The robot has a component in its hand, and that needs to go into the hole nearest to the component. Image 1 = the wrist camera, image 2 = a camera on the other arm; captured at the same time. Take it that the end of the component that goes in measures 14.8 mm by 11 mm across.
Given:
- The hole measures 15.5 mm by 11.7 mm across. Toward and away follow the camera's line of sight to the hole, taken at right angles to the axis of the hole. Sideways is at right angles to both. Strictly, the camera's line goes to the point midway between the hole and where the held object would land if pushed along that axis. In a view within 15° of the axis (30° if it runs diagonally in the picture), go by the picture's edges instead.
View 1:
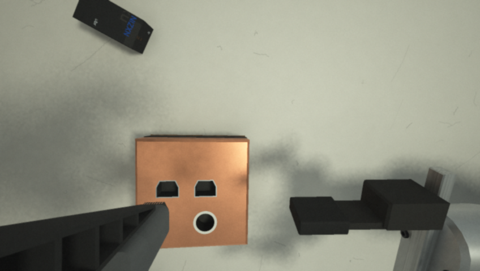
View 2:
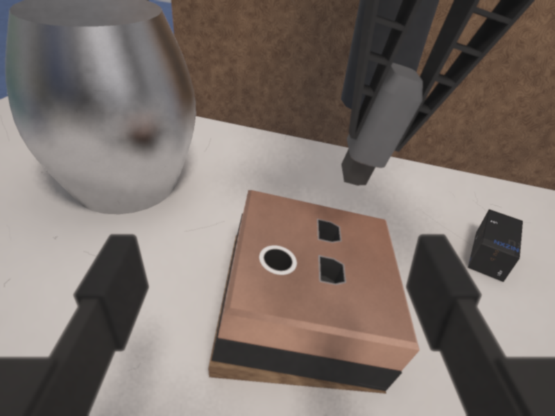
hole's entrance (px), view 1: [167, 189]
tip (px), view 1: [155, 211]
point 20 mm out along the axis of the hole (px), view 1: [159, 198]
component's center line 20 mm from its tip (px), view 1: [141, 227]
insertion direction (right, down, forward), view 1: [-0.11, -0.05, 0.99]
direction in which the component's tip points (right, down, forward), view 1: [-0.11, 0.00, 0.99]
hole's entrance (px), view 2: [329, 231]
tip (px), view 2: [353, 176]
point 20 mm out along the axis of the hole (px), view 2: [341, 202]
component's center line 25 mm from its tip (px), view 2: [376, 129]
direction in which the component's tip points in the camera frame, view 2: [-0.28, 0.74, 0.61]
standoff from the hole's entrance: 38.0 mm
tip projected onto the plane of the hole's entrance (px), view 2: [327, 234]
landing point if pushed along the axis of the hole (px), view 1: [170, 190]

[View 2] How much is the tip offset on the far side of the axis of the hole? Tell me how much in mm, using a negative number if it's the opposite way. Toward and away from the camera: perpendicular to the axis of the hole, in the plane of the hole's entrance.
-2.7

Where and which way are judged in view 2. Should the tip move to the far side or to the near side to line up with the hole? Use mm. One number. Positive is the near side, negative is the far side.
-2.7

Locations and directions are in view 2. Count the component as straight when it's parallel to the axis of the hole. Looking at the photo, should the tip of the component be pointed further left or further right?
It should be pointed further right.

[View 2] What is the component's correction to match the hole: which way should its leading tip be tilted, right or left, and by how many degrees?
Right, 3 degrees
